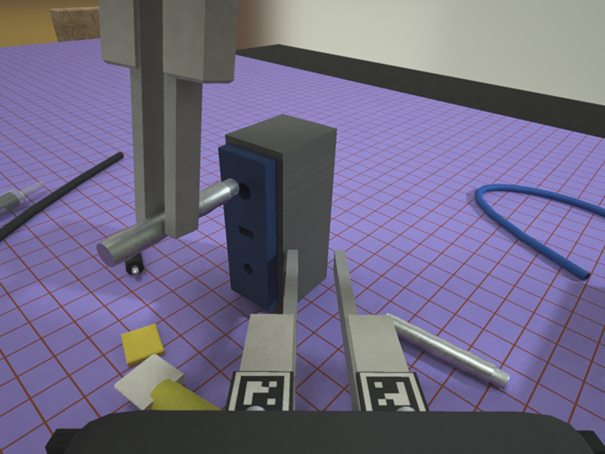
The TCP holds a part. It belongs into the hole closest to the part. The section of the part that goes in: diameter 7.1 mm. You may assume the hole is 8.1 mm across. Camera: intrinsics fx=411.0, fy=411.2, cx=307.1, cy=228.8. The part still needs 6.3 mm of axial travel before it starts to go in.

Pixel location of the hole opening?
(243, 191)
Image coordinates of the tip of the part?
(233, 186)
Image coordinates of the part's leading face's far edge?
(228, 188)
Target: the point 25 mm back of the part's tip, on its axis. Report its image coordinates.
(187, 211)
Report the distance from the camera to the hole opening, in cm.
18.0 cm
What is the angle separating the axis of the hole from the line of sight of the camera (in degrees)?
52
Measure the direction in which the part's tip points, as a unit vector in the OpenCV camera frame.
[0.55, -0.44, 0.71]
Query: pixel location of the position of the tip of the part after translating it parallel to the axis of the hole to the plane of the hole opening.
(243, 180)
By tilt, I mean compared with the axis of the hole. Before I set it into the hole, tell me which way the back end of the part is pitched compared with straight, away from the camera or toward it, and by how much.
Toward the camera by 3°
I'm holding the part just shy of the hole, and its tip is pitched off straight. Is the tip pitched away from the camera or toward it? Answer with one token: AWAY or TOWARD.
AWAY
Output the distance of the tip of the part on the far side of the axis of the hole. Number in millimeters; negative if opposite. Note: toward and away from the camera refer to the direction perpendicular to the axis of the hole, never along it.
-3
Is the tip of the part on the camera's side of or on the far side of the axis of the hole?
camera's side
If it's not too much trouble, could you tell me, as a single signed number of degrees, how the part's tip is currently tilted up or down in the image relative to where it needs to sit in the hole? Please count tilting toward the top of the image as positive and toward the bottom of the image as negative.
+2°
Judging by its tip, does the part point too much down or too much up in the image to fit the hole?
up
